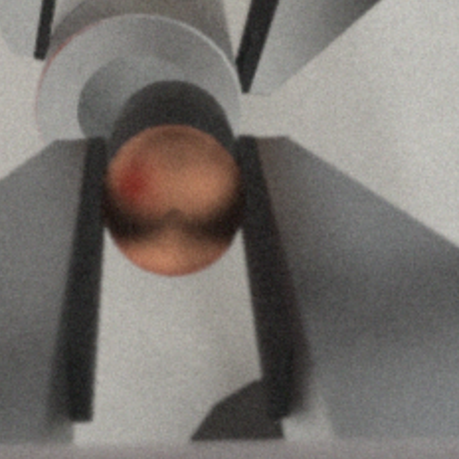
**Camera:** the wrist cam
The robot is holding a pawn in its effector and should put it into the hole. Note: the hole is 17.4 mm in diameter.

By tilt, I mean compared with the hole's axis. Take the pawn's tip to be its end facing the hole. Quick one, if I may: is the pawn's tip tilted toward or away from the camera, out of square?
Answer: Away

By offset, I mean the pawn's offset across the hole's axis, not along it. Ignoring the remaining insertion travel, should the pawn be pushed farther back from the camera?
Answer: Yes.

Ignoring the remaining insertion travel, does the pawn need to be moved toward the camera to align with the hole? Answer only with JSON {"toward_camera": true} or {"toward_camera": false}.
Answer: {"toward_camera": false}

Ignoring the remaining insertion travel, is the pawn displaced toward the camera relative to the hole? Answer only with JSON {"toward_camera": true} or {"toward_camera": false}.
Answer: {"toward_camera": true}

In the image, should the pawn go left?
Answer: Yes

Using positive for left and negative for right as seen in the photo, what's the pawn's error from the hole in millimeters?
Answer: -4 mm

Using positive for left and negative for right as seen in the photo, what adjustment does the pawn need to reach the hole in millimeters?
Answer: +4 mm
